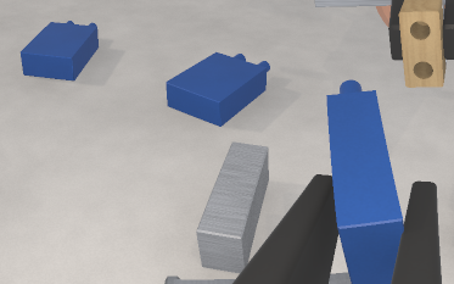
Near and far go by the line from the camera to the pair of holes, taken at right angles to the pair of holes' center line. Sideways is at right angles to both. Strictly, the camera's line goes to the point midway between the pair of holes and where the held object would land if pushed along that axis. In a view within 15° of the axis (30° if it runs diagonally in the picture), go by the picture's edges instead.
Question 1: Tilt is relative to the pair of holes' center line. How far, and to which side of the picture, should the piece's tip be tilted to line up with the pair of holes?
17° to the right

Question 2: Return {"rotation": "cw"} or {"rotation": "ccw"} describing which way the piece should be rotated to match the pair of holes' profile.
{"rotation": "ccw"}

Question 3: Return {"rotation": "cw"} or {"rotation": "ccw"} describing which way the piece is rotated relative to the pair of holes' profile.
{"rotation": "cw"}

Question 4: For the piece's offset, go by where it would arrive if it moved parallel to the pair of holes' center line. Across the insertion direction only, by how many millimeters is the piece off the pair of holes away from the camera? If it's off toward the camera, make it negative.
+6.9 mm

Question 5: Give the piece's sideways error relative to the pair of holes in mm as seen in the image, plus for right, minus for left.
-17.1 mm
